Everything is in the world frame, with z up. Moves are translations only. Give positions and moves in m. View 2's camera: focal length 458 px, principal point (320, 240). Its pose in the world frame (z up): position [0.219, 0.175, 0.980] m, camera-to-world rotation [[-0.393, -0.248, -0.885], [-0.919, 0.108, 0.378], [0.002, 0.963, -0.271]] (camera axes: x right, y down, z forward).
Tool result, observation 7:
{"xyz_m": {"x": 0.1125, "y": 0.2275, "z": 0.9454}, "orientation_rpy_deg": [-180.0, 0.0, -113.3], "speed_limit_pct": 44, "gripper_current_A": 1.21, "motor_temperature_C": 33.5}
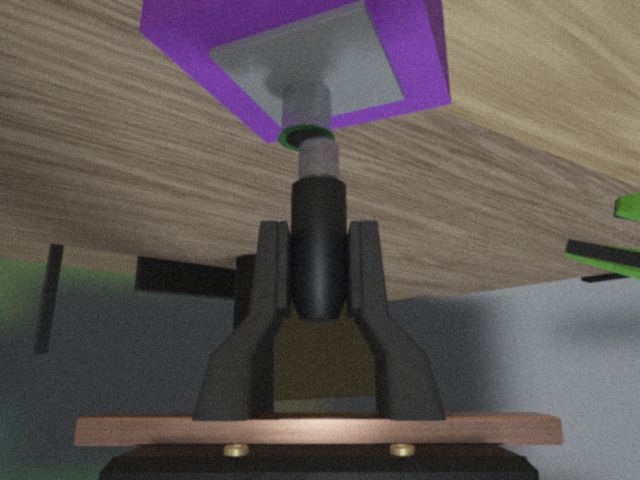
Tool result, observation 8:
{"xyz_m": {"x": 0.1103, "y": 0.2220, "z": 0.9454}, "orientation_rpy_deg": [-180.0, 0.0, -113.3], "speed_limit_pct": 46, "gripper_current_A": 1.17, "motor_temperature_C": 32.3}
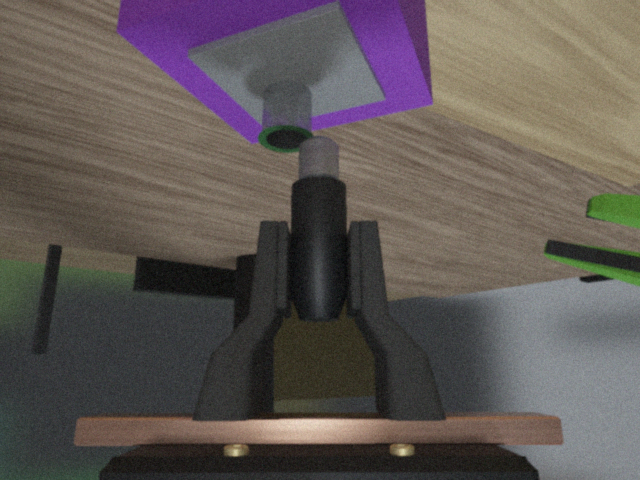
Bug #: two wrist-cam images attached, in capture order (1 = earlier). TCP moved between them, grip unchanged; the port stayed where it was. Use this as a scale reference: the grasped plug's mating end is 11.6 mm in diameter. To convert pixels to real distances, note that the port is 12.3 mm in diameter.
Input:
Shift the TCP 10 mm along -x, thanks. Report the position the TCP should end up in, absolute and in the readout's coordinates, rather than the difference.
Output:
{"x": 0.1003, "y": 0.2220, "z": 0.9454}

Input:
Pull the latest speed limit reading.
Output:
46%
